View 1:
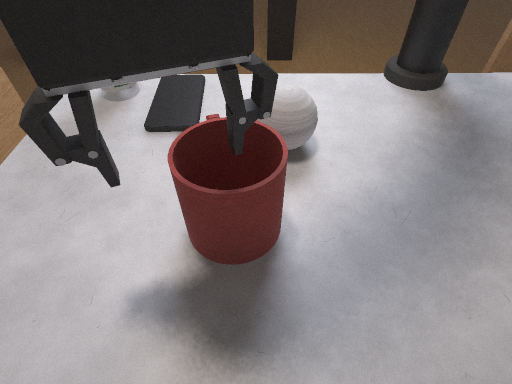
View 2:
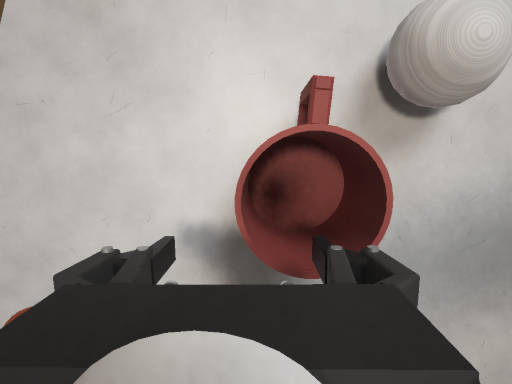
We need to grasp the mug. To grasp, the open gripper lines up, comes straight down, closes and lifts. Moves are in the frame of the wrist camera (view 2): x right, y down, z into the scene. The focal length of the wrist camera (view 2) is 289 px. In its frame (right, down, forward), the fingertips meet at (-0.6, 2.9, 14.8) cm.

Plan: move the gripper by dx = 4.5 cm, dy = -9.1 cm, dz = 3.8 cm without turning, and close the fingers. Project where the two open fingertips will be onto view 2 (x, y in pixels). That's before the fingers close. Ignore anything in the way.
(262, 94) and (371, 93)

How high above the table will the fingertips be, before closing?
5.1 cm

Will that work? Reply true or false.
true
